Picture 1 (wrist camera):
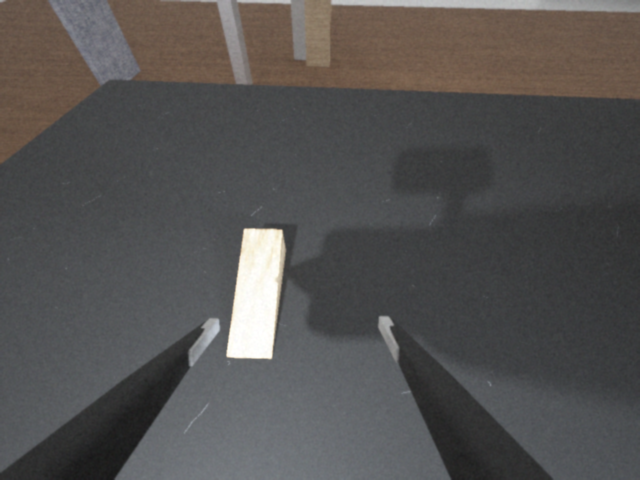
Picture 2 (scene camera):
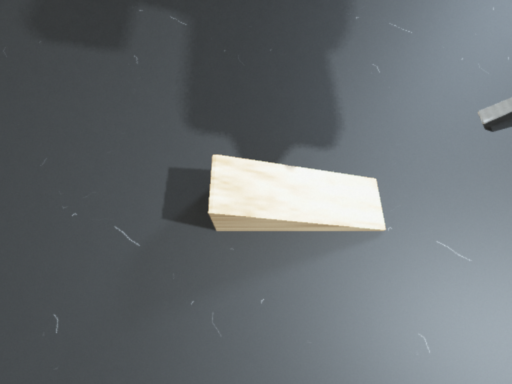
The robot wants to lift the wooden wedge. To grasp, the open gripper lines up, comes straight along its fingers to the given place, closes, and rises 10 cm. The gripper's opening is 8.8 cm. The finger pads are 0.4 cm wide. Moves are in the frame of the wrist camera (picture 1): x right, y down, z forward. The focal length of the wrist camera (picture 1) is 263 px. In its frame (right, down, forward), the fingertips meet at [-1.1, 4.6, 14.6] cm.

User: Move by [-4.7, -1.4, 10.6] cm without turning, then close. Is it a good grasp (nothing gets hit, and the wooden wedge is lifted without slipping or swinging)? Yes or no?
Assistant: Yes
